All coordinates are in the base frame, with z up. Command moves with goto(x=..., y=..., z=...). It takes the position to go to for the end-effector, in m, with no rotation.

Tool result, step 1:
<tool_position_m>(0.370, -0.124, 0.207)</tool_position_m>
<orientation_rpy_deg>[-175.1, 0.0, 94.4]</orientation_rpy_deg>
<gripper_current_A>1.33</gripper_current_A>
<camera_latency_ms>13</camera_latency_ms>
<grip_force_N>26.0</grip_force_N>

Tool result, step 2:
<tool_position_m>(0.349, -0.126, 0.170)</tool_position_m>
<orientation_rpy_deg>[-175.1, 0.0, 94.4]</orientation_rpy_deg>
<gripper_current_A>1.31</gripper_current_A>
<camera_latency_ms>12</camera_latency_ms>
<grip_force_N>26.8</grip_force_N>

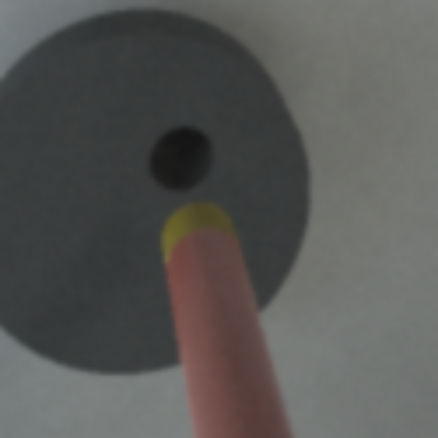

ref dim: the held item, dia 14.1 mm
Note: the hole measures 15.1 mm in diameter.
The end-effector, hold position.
goto(x=0.349, y=-0.126, z=0.170)
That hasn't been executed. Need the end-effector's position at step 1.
(0.370, -0.124, 0.207)
